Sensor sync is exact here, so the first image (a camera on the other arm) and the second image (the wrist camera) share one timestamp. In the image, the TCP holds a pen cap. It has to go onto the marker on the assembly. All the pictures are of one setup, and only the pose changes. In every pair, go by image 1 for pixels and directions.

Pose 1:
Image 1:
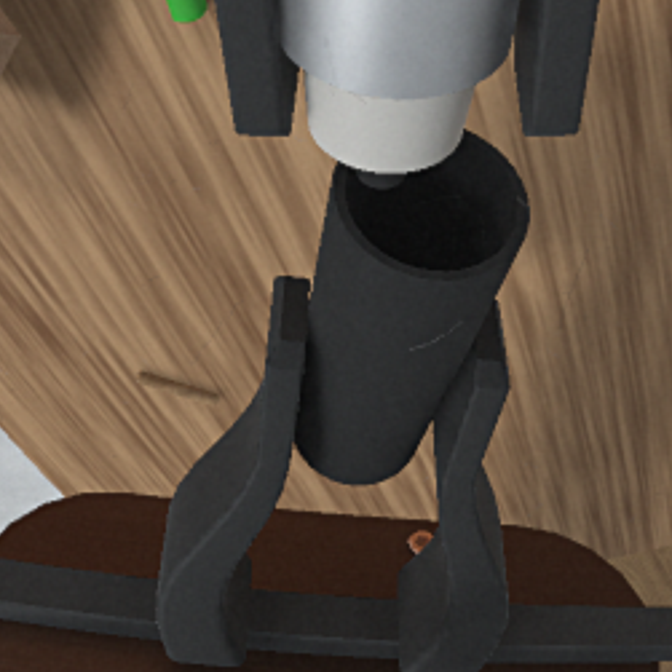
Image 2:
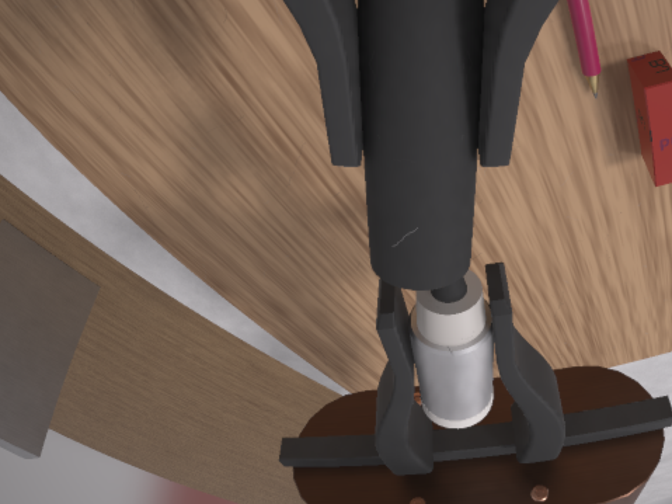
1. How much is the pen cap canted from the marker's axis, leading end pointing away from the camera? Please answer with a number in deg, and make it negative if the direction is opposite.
-8

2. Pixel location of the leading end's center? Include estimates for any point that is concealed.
(432, 195)

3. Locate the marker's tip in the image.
(381, 171)

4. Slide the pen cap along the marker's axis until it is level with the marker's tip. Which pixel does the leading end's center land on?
(435, 175)

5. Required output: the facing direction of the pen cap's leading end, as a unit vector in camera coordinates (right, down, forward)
[0.17, -0.51, -0.84]

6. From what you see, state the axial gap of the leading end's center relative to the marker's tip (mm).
2.3 mm

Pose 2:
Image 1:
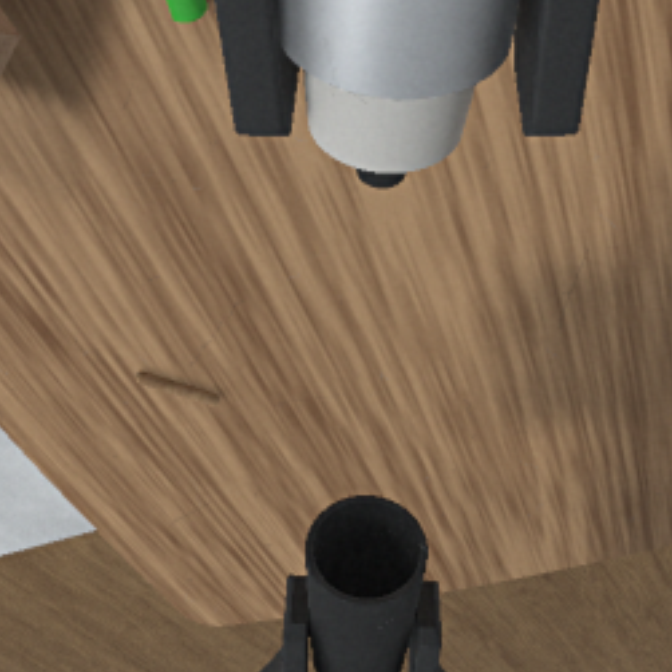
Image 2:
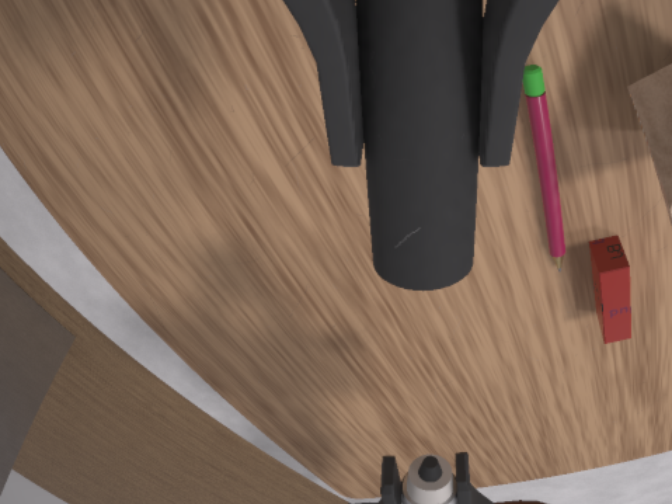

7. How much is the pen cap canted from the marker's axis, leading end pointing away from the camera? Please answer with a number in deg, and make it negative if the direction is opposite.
0

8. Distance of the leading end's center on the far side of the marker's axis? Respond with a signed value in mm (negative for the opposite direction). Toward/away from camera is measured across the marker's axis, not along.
-2.6

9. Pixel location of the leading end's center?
(366, 548)

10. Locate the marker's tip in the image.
(381, 171)

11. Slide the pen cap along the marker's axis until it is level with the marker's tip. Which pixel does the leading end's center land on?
(408, 196)

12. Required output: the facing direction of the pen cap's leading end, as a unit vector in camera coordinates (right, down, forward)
[0.07, -0.64, -0.77]

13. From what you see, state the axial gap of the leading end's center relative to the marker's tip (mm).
68.5 mm

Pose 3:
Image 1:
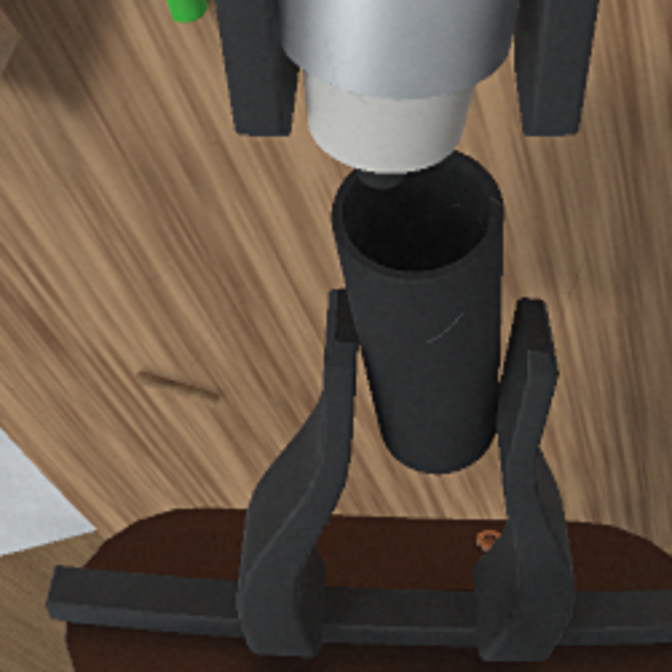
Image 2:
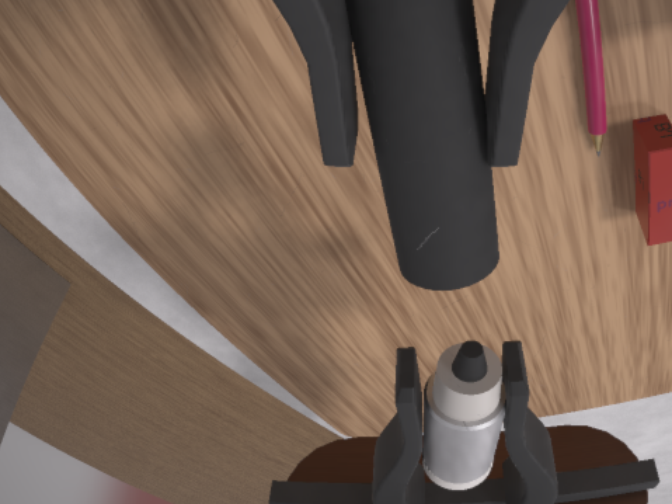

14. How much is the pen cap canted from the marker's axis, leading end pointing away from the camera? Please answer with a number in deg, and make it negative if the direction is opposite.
-8

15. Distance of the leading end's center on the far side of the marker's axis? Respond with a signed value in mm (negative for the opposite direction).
9.0

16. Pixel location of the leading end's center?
(417, 208)

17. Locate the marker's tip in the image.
(381, 171)

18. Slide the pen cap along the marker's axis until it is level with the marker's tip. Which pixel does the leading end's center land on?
(430, 105)

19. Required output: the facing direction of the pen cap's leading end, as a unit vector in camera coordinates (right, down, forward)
[-0.07, -0.54, -0.84]

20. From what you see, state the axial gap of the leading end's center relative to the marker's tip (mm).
13.1 mm

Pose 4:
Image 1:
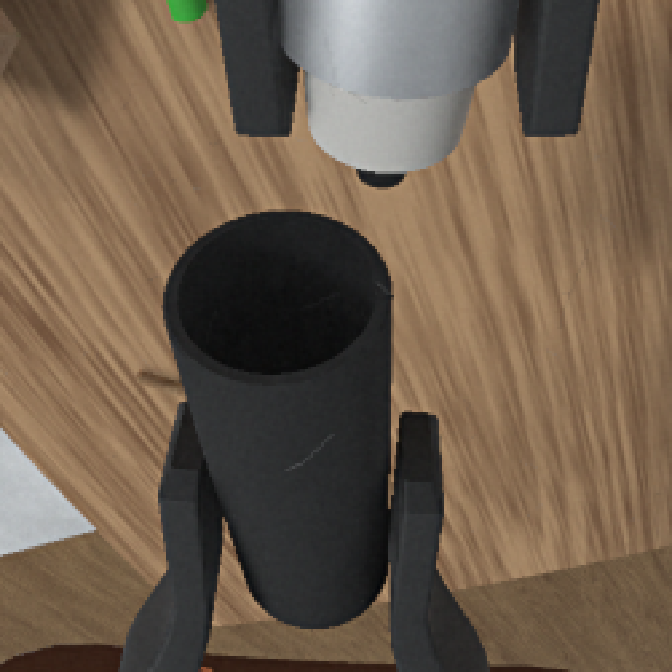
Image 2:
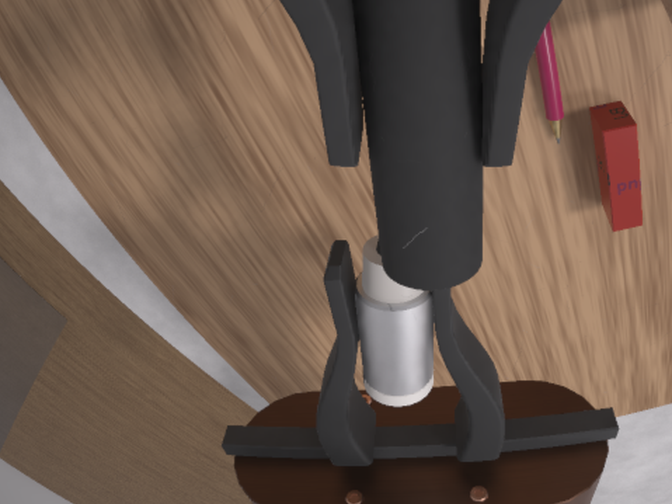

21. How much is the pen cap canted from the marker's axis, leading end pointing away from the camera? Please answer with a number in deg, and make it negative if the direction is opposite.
0

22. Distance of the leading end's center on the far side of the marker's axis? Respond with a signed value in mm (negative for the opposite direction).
-12.3

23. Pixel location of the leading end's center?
(276, 291)

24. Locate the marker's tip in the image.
(381, 171)

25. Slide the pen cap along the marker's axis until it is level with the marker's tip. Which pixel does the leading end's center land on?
(276, 285)

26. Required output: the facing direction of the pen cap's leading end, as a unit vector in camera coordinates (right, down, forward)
[0.02, -0.64, -0.76]

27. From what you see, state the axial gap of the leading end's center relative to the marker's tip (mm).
0.7 mm

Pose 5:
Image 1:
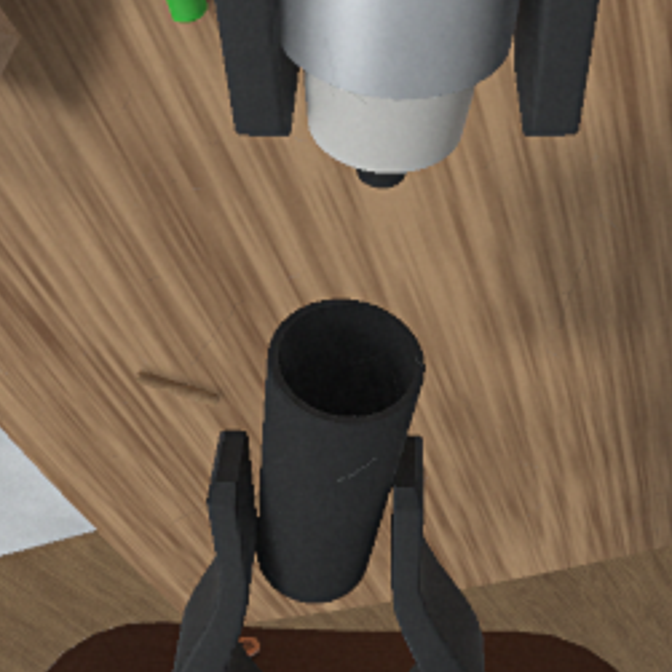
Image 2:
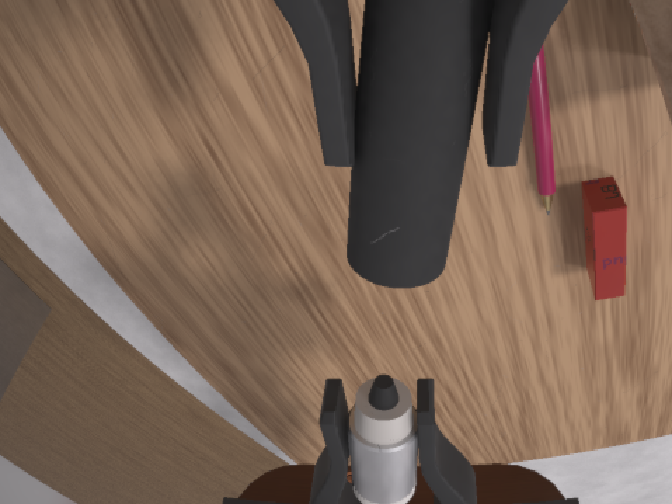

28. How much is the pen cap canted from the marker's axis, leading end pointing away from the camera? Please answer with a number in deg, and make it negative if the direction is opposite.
1

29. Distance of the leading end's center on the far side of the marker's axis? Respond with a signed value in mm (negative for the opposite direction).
2.4

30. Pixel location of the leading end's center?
(347, 358)

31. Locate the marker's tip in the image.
(381, 171)

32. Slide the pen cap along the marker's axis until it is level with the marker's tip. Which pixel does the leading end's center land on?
(359, 149)

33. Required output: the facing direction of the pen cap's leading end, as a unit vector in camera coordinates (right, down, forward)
[0.15, -0.65, -0.74]

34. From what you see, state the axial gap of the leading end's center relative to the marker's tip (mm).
30.2 mm

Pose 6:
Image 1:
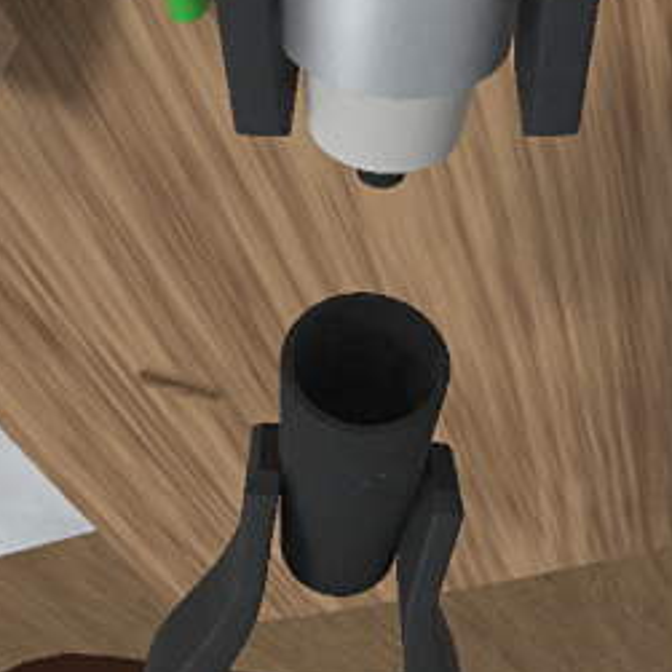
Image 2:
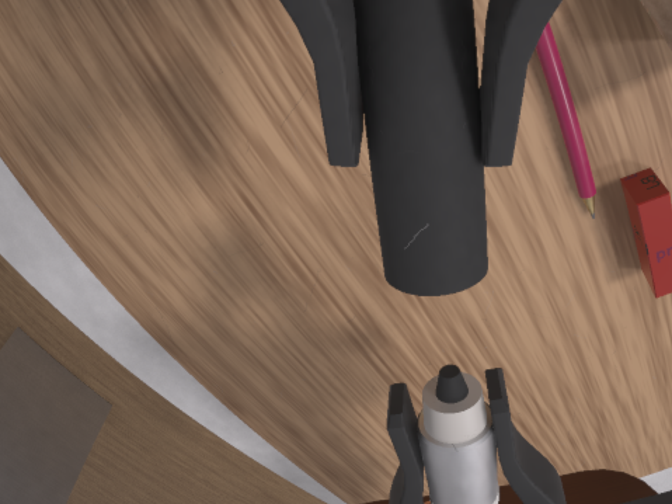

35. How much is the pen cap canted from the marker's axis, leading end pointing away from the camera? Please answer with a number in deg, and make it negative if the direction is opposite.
-3

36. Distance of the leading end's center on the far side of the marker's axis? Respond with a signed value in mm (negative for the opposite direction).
-1.9

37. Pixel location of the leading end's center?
(366, 360)

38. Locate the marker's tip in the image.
(381, 171)

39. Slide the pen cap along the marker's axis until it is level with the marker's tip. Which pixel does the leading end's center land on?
(381, 188)

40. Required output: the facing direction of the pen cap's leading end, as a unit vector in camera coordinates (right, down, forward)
[0.11, -0.60, -0.79]

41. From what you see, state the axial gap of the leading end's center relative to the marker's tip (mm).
24.1 mm
